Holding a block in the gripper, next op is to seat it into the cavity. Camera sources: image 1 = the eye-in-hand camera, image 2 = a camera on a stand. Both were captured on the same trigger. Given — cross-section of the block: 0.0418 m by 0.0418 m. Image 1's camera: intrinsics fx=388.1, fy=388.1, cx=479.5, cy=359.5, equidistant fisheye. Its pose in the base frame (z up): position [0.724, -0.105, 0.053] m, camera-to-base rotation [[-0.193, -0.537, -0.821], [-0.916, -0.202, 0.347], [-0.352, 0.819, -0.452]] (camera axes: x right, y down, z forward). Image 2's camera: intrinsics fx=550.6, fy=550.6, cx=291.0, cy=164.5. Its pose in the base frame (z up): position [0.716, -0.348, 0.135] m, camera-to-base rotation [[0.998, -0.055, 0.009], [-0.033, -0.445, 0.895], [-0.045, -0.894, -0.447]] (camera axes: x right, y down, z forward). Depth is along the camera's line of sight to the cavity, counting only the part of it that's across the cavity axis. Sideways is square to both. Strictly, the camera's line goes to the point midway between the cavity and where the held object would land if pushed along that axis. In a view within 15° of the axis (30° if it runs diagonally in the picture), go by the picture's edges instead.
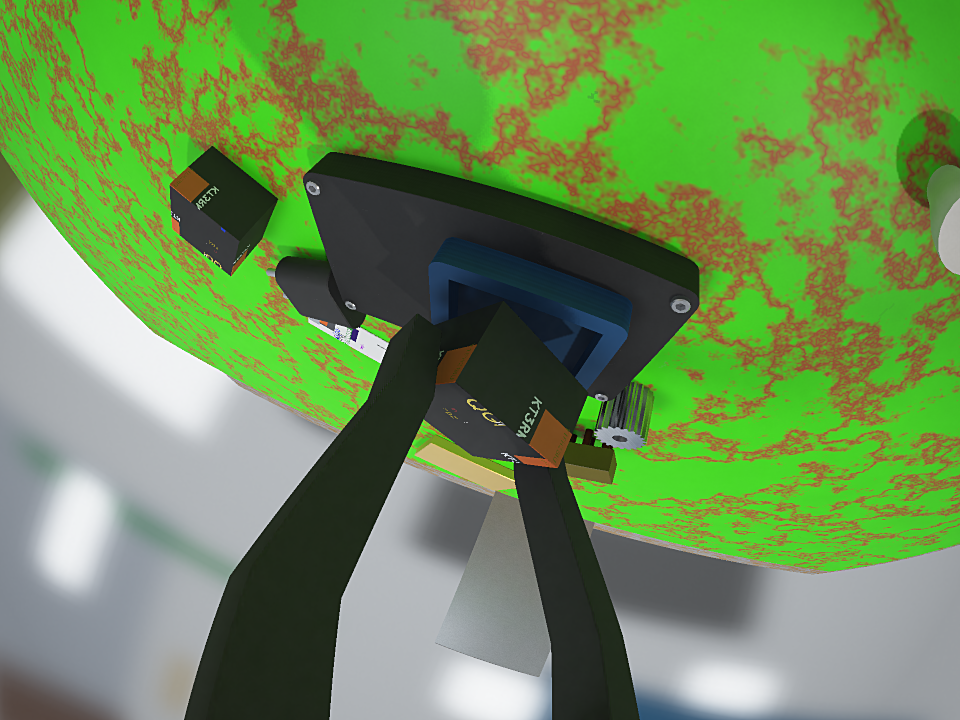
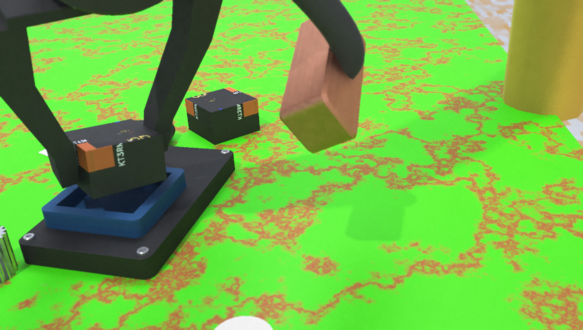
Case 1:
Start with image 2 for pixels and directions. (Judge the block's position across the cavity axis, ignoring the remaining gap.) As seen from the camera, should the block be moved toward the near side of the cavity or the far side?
near

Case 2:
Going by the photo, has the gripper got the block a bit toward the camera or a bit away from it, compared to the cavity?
A bit away from the camera, 1.1 mm.

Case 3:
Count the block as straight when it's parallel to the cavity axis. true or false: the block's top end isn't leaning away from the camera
false

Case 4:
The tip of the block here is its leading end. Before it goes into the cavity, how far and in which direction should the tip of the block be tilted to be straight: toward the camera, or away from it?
5° away from the camera

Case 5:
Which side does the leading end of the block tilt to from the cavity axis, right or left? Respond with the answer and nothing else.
Left

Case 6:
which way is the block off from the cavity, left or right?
right

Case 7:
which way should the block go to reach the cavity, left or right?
left
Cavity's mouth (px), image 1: [513, 346]
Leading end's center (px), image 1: [503, 358]
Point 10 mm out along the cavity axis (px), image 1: [503, 371]
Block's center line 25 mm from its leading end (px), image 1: [468, 423]
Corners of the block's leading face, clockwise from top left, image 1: [426, 327], [503, 300], [588, 392], [503, 397]
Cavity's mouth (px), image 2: [116, 188]
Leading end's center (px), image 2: [116, 178]
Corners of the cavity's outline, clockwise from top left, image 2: [55, 205], [102, 167], [172, 172], [133, 213]
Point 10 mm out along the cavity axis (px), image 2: [113, 172]
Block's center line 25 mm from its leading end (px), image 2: [110, 136]
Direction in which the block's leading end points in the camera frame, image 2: [0.02, 0.94, 0.35]
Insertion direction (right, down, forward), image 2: [0.05, 0.89, 0.45]
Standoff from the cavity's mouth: 5.7 mm
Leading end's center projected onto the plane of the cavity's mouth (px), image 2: [118, 187]
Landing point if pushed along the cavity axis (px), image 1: [509, 344]
